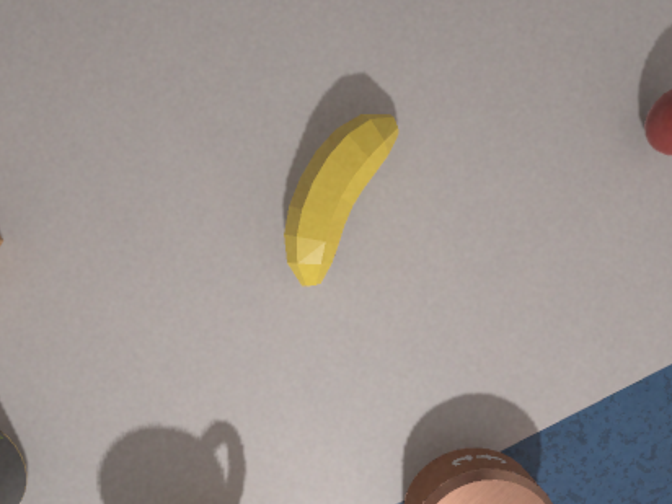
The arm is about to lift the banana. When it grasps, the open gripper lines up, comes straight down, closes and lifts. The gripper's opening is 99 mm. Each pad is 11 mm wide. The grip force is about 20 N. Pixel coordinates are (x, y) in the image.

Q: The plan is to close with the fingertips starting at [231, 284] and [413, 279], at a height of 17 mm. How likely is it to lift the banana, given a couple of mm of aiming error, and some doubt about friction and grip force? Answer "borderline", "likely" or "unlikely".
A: unlikely
